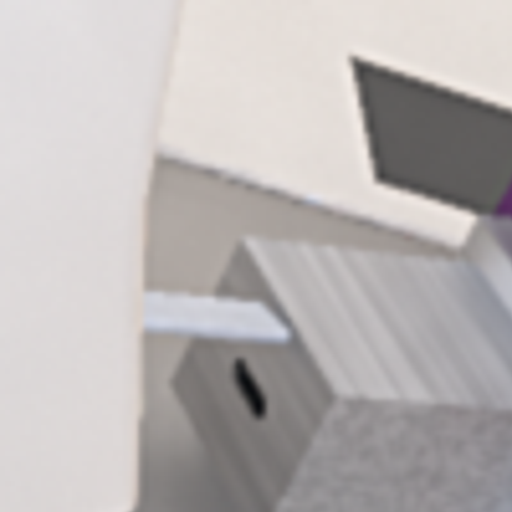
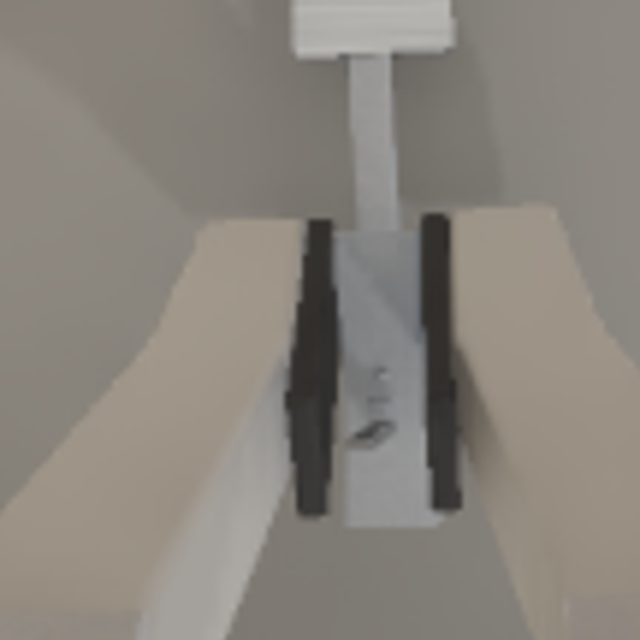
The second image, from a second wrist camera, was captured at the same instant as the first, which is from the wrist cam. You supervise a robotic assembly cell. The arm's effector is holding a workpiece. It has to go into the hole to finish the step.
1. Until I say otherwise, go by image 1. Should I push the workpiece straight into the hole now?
No. Turn the workpiece 11° clockwise, as seen from its rear end. Shift the workpiece 3.6 mm down in the image and 2.0 mm away from the camera. Then guide it straight in.

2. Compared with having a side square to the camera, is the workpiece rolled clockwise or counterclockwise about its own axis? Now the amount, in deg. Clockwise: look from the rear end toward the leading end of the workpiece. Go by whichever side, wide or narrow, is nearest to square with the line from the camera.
Can't tell exactly from this view: probably between 38° clockwise and 5° clockwise. A closer look or another angle would help.

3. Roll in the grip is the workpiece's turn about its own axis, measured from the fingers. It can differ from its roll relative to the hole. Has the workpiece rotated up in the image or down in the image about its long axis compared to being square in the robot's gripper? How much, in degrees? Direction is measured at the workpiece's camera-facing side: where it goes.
Unclear from this view: probably between 29° up and 3° down. A closer look or another angle would help.
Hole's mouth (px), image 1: [249, 389]
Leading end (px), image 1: [273, 323]
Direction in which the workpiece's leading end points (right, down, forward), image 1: [0.87, 0.09, 0.49]
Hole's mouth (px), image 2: [377, 55]
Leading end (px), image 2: [368, 55]
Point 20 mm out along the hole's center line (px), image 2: [390, 285]
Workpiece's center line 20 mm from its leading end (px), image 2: [381, 291]
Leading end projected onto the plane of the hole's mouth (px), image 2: [368, 53]
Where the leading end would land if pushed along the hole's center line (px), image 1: [275, 323]

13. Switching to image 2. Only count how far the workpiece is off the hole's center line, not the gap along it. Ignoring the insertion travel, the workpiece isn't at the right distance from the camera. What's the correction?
Move it farther from the camera.
